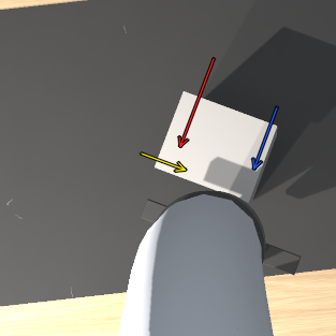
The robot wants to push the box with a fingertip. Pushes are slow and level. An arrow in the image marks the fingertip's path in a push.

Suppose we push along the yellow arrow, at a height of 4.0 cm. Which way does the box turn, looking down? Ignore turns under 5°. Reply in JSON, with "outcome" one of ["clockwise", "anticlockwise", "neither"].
{"outcome": "anticlockwise"}

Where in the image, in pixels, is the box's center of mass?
[220, 149]

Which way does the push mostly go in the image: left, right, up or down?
right

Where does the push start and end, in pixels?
From [141, 153] to [185, 169]
